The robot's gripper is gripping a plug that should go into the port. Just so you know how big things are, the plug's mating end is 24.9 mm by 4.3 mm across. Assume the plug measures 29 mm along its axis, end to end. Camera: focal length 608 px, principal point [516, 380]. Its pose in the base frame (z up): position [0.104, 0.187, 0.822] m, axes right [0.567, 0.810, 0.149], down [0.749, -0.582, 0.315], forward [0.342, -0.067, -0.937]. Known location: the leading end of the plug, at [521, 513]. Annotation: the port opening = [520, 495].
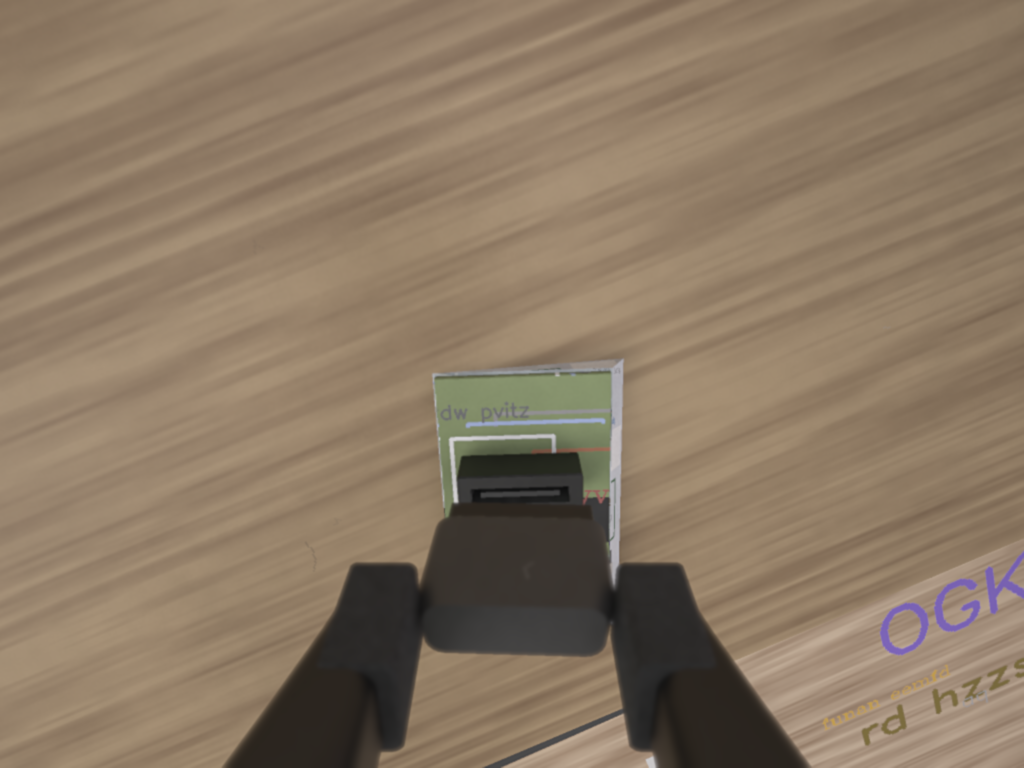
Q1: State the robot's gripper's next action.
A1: Roll the plug 2° counterclockwise, as seen from its tail end. Move the plug 19.5 mm to the far side. Then slide it straight in.

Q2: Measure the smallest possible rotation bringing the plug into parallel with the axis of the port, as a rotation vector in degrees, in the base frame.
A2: [-2, 0, 0]

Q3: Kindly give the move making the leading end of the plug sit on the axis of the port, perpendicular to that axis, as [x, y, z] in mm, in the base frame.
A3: [15.9, -11.2, -0.1]

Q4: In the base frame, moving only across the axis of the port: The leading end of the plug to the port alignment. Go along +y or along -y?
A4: -y

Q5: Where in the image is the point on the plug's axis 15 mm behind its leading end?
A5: [518, 566]

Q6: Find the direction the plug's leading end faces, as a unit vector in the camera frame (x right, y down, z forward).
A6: [0.04, -0.35, 0.94]

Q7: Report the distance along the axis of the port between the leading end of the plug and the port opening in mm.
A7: 40.5 mm

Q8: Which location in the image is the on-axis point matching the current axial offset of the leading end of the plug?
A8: [520, 603]

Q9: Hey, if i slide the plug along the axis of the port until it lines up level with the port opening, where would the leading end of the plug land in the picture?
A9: [520, 424]
